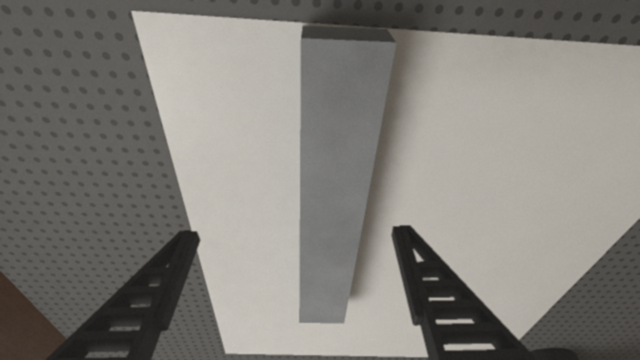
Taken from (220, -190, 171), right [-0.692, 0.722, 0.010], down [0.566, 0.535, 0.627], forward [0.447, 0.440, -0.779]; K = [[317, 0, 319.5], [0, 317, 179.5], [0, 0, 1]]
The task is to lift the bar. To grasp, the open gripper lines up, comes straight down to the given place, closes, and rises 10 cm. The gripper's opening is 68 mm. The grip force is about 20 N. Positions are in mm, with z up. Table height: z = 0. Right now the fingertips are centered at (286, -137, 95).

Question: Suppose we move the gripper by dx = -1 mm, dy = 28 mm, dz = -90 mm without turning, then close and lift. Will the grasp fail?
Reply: No

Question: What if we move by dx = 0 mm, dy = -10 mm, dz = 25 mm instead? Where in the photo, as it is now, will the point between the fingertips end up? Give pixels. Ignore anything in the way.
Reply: (262, 282)

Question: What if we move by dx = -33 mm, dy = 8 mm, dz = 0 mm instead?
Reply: (383, 192)
